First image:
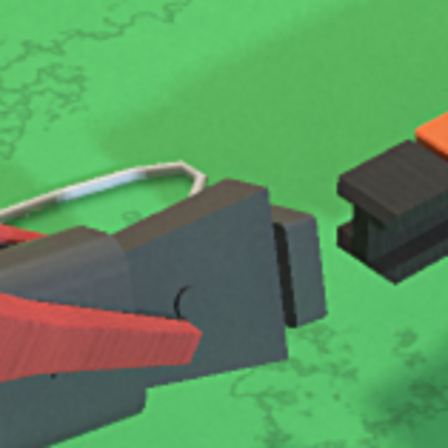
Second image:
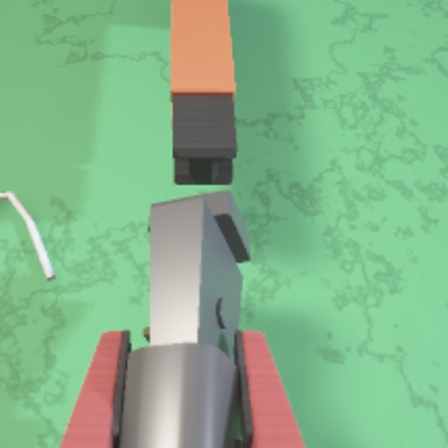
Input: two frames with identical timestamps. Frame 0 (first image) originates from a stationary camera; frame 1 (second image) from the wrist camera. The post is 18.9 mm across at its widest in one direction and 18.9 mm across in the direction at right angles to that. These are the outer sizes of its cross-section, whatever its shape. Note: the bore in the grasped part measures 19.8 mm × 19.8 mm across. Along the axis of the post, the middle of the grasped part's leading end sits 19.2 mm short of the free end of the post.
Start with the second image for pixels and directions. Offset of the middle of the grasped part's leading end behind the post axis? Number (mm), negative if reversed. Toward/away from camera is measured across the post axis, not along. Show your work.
The second image: leading end at (201, 220), post at (204, 171)
The first image: leading end at (289, 257), post at (359, 234)
Let g be the gap along the axis, d the offset away from the second image's camera, and s the offset to the right in the second image
s ≈ -1.1 mm
In the second image it looks 14.0 mm out along the axis: 0.82 g + 0.58 d = 14.0
In the first image it looks -2.8 mm across the axis (down is positive): 0.72 d + 0.7 s = -2.8
Solving: g = 19.1 mm, d = -2.8 mm
Final answer: -2.8
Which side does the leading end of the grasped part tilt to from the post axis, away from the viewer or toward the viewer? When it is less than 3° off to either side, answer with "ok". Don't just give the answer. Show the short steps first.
If it were straight, the grasped part would be seen about 60° from end-on
It's seen about 52° from end-on
Its back end leans 60 - 52 = 8° toward the viewer, so its leading end points away from the viewer
Final answer: away
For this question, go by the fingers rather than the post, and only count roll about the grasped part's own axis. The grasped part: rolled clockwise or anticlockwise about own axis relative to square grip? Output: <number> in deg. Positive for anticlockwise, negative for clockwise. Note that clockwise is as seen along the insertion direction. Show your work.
Across its leading end, its midline runs from (164, 227) to (241, 214)
Square in the fingers, that would run from (161, 219) to (242, 223)
So it's rolled about 20° anticlockwise
Final answer: 20
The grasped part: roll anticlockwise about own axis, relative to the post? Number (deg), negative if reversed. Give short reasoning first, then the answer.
Across its leading end, its midline runs from (164, 227) to (241, 214)
Matched to the post, that would run from (161, 219) to (242, 223)
So it's rolled about 20° anticlockwise
Final answer: 20
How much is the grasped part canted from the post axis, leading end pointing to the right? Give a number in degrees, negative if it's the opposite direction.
3
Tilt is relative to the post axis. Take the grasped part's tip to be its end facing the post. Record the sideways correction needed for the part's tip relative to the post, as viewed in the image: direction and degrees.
Left, 3°
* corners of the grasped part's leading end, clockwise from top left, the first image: (249, 197), (317, 214), (329, 319), (262, 299)
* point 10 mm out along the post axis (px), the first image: (325, 253)
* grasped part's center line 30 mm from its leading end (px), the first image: (176, 296)
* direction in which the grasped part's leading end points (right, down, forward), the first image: [0.83, -0.27, 0.49]
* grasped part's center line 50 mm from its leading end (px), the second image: (194, 386)
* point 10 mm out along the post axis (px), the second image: (204, 199)
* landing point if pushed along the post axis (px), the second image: (200, 166)
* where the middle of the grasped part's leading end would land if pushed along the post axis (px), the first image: (356, 221)
